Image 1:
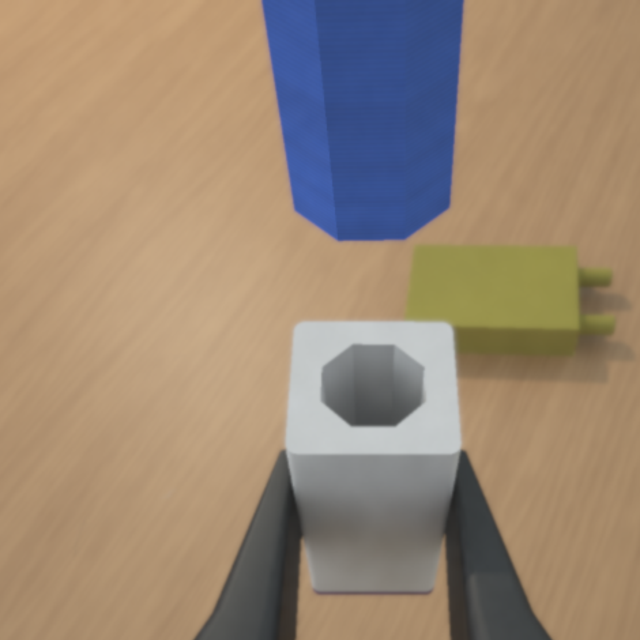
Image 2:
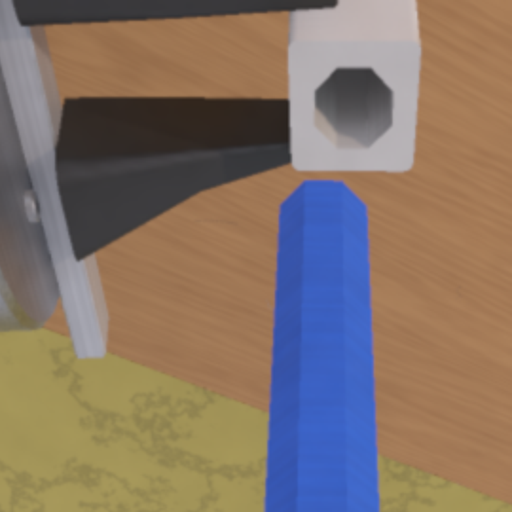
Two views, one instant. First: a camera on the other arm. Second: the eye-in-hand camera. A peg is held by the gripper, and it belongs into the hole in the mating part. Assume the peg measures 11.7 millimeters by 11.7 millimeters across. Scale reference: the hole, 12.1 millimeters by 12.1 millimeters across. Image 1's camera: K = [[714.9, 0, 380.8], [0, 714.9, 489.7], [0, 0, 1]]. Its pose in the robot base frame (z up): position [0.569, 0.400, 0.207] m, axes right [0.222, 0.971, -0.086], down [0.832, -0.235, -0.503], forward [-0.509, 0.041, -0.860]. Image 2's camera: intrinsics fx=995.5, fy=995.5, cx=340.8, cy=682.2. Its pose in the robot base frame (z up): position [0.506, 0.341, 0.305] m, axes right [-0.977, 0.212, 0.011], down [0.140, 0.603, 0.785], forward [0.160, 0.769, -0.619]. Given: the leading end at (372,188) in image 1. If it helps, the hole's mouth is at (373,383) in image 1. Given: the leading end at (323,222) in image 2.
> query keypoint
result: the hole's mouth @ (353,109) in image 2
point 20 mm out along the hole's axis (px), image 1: (373,245)
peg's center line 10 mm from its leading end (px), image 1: (366,54)
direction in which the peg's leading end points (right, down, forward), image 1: [0.03, 0.50, 0.86]
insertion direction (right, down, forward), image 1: [-0.01, 0.50, 0.86]
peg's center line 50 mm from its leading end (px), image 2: (322,481)
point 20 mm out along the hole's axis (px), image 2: (355,184)
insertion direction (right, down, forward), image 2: [-0.01, -0.84, 0.54]
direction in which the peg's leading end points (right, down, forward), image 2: [-0.01, -0.82, 0.57]
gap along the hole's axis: 29.4 mm
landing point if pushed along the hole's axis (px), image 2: (323,108)
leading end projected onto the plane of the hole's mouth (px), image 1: (372,415)

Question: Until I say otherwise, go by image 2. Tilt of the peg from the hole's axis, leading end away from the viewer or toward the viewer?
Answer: away

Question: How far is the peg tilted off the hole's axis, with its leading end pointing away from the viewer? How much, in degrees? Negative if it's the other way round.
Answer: 2

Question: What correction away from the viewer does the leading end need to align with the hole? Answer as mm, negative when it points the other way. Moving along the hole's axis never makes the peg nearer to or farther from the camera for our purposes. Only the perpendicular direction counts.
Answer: 0.2

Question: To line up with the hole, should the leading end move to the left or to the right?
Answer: right

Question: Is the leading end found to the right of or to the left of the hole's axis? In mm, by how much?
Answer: left, 4.5 mm

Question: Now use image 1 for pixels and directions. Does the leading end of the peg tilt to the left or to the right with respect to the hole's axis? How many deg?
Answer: right, 2 degrees
